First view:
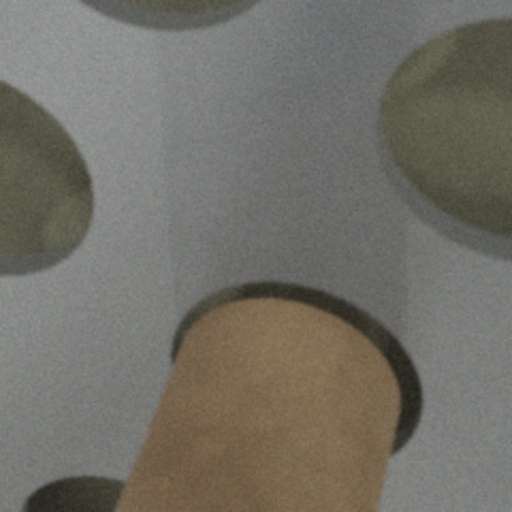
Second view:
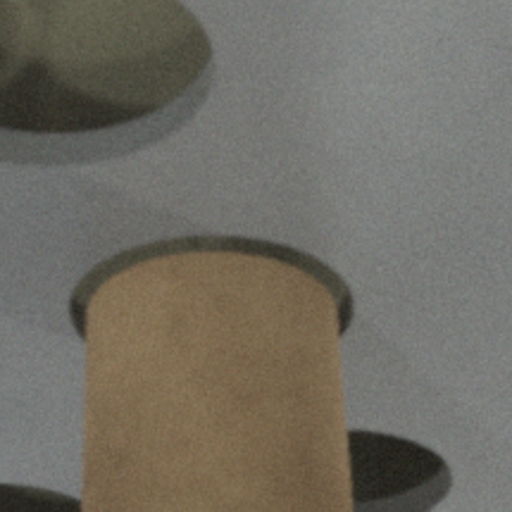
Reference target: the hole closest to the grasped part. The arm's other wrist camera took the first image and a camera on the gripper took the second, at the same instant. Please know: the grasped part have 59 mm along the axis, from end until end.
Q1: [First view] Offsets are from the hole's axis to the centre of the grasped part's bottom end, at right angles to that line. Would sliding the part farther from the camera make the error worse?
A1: Yes
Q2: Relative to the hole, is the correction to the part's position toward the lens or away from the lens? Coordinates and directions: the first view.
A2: Toward the lens
